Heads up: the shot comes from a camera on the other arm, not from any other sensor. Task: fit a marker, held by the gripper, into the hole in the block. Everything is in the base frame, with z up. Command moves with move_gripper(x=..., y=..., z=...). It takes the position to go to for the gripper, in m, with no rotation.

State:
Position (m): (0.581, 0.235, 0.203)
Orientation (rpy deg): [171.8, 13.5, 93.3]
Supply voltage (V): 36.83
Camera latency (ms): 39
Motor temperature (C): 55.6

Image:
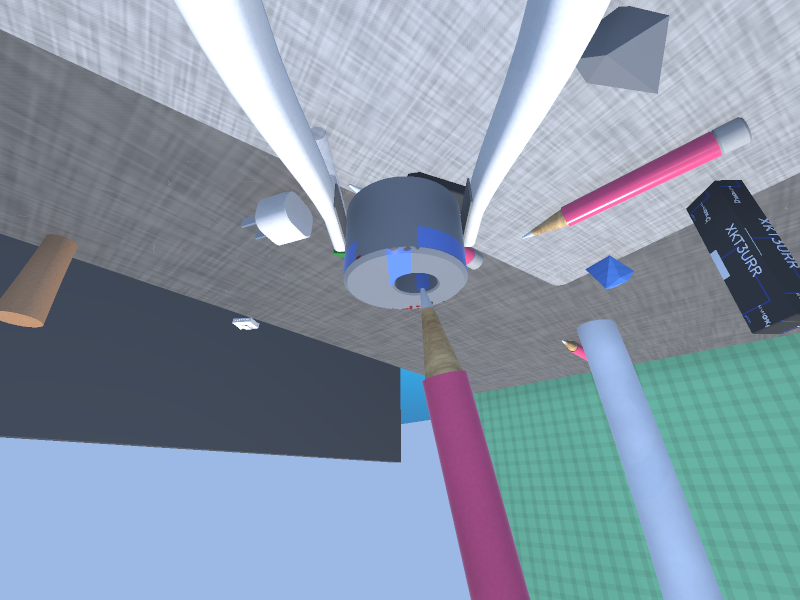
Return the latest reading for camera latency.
39 ms
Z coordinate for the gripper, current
0.203 m
